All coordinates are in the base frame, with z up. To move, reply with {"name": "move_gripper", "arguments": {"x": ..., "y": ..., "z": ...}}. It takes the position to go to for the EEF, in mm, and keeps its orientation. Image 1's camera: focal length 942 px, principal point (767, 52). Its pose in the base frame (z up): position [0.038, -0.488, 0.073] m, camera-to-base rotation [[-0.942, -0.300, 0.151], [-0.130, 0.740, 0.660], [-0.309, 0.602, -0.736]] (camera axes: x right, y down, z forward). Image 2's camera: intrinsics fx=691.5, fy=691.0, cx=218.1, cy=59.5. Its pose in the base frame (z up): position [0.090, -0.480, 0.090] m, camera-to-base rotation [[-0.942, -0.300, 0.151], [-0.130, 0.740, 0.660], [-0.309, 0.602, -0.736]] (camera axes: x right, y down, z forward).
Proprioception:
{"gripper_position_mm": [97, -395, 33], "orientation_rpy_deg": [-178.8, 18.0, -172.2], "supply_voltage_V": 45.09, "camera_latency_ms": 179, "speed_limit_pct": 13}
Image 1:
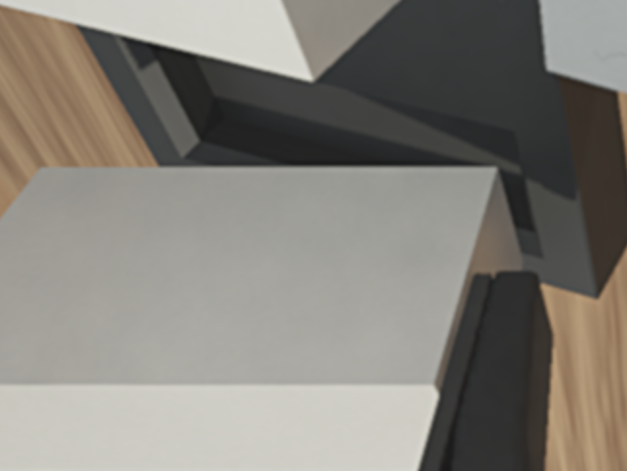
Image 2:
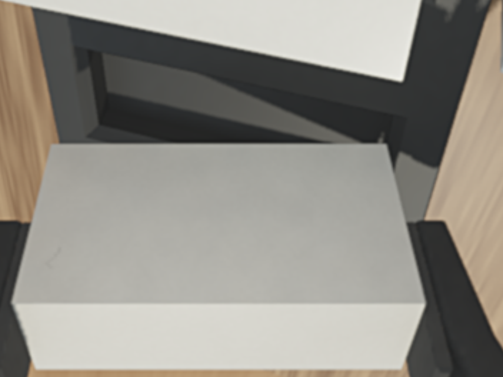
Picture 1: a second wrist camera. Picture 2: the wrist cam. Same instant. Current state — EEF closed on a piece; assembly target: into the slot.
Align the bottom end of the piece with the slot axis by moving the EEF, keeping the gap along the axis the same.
{"name": "move_gripper", "arguments": {"x": 99, "y": -397, "z": 33}}
